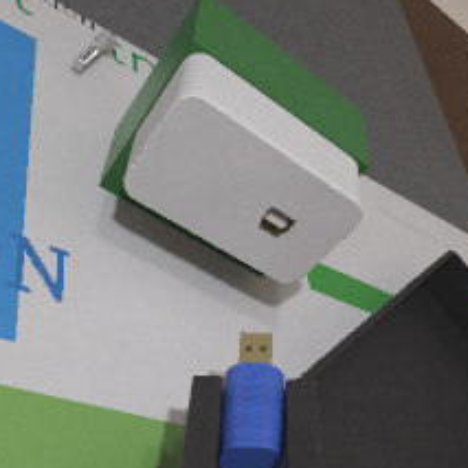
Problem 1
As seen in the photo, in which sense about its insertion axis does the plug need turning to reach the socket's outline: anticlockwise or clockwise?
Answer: clockwise
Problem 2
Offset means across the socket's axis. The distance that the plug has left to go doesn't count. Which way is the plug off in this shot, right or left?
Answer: It's off to the left.
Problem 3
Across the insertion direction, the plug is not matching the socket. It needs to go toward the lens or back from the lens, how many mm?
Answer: Toward the lens, 3 mm.
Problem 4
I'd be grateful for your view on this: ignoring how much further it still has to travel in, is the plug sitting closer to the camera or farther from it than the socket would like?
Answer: farther
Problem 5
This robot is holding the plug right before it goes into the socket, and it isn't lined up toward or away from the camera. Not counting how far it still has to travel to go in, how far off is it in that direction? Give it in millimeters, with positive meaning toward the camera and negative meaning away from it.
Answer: -3 mm
